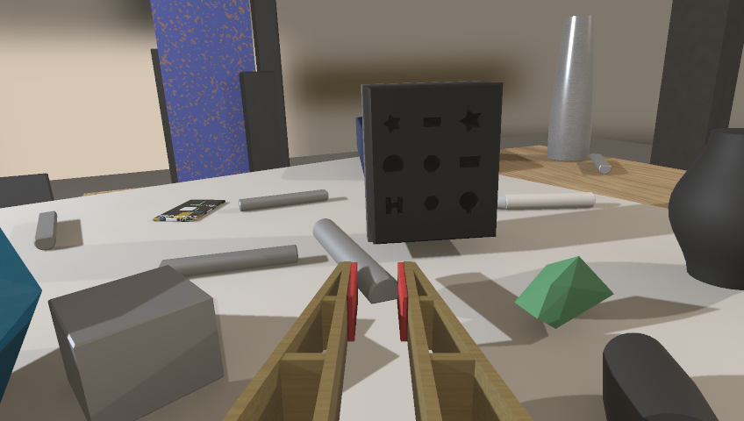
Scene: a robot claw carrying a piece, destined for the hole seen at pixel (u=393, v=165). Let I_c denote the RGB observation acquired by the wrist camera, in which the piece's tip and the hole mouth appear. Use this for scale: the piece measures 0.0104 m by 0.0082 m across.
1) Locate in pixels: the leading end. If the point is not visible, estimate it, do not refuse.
[324, 229]

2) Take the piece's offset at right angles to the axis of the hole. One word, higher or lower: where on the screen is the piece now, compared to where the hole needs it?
lower

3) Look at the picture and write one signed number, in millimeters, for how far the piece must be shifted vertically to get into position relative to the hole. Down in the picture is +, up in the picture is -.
-22.4 mm

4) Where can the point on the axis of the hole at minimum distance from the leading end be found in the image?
[402, 177]

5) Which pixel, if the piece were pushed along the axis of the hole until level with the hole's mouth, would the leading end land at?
[324, 212]

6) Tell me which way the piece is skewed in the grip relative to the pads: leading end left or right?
Left

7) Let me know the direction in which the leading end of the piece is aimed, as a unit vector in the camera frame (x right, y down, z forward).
[-0.39, -0.24, 0.89]

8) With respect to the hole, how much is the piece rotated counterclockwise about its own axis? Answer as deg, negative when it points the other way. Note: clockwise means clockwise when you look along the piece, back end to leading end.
-2

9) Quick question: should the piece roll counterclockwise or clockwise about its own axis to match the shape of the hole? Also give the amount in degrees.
2° counterclockwise

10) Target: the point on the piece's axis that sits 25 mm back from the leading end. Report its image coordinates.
[342, 248]

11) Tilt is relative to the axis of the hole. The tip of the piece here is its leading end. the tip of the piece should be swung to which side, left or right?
right

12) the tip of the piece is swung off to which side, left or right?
left

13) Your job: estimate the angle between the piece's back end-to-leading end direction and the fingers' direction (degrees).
23

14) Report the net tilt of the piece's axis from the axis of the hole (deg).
17
